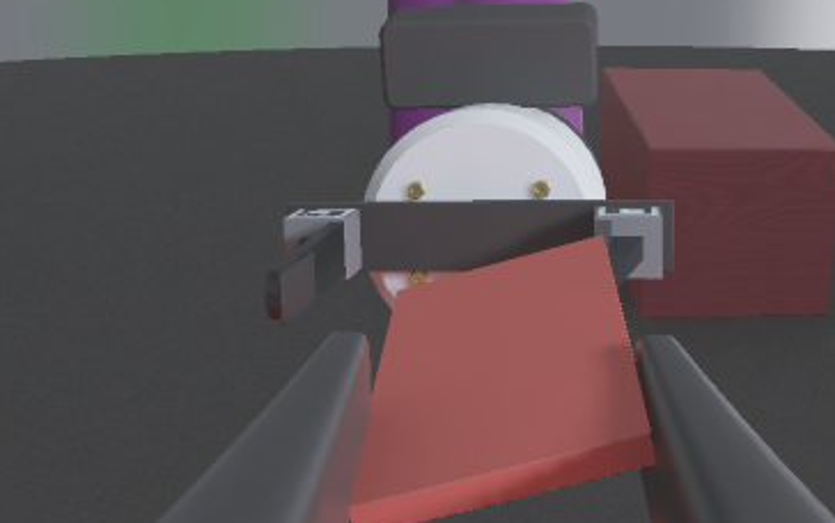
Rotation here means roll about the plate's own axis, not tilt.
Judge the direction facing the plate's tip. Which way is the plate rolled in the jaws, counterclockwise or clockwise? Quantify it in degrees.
clockwise, 17 deg
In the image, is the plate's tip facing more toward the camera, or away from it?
away
